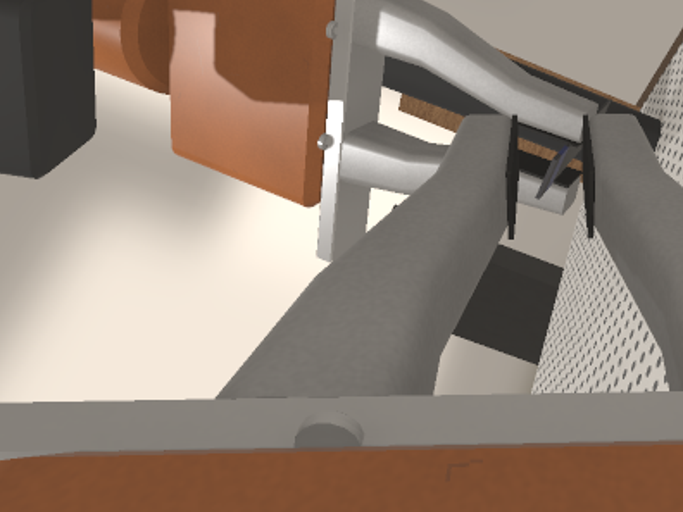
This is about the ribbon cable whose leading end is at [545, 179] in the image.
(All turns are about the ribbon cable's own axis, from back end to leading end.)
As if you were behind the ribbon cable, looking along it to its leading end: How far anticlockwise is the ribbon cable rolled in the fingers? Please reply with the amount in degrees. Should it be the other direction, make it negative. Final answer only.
10.8
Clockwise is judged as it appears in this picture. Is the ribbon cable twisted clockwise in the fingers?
Yes
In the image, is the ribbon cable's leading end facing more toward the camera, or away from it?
Toward
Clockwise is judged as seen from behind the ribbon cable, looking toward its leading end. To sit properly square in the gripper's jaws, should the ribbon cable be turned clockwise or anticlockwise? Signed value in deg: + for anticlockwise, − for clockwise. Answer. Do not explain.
-10.8
